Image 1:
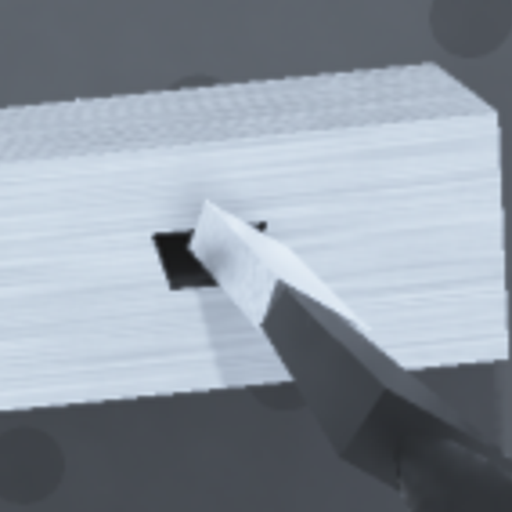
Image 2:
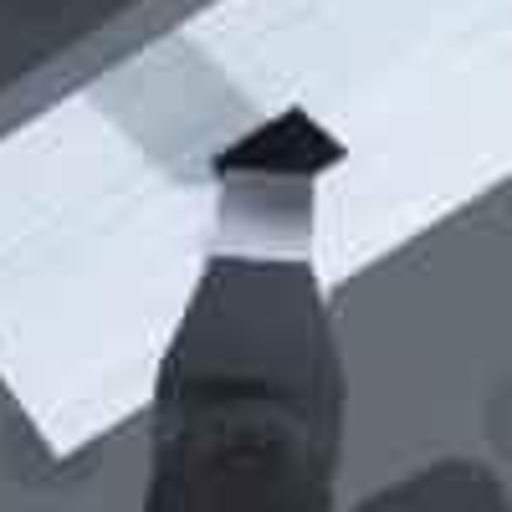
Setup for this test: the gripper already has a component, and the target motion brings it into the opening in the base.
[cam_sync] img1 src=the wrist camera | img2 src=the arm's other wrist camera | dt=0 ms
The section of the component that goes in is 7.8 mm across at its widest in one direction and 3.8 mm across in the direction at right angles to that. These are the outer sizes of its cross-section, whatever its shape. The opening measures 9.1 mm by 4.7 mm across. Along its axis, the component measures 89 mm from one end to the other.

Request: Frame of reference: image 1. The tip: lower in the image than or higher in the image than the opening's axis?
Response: Higher
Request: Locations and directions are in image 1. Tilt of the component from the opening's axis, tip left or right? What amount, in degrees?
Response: Left, 5°
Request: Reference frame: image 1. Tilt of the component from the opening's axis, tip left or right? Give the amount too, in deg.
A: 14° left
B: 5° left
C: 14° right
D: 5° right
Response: B
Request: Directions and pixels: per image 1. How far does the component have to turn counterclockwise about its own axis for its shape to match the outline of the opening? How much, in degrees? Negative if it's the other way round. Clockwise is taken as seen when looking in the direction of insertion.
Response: +37
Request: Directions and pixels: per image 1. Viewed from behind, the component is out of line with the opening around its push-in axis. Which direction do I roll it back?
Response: Counterclockwise
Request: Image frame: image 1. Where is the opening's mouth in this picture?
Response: (211, 257)
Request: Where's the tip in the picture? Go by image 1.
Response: (233, 244)
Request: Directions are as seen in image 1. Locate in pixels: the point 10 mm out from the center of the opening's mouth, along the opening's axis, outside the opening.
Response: (236, 299)
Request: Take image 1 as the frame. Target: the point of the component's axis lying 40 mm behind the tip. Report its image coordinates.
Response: (421, 451)
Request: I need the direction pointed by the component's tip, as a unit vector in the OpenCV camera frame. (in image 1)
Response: [-0.08, -0.20, 0.98]
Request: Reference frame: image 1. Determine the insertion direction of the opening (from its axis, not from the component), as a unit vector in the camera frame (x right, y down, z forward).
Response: [0.00, -0.20, 0.98]
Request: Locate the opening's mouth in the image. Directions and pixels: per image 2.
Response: (272, 161)
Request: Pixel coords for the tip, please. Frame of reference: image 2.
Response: (267, 199)
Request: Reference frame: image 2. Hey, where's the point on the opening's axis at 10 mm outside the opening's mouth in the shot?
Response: (280, 199)
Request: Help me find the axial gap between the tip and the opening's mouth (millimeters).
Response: 1.9 mm
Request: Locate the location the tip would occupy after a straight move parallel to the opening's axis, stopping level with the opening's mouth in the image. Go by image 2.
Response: (266, 192)
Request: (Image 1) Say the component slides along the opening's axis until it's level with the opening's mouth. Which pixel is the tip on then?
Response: (228, 236)
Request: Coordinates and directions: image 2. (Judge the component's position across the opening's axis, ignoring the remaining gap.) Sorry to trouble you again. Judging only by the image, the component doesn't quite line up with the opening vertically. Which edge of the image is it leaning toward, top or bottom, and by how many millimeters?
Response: Bottom, 2.0 mm
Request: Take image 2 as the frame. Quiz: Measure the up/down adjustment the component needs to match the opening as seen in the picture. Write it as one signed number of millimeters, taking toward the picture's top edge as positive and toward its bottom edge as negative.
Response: +2.0 mm
